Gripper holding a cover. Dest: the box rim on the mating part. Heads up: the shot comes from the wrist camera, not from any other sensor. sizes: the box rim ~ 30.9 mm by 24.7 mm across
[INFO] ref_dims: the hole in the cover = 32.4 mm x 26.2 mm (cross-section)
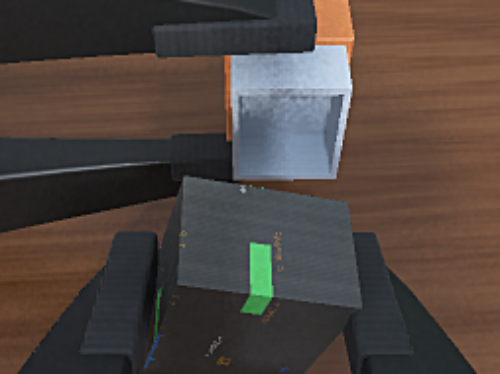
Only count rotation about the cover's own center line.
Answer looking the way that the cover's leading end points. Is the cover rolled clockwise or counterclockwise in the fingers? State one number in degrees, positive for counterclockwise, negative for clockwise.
-15
